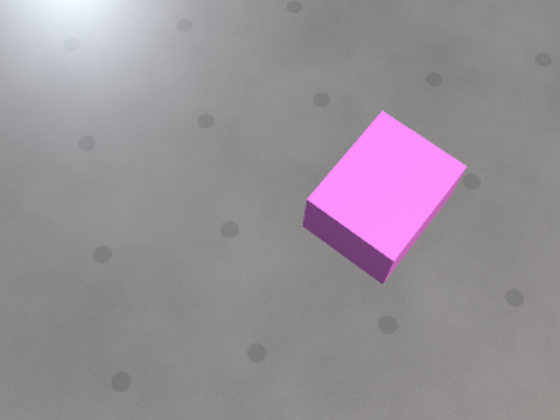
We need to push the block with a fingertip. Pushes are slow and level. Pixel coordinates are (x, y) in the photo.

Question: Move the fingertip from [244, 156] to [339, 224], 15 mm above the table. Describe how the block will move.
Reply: It slides, and turns counterclockwise by about 25° (seen from above).
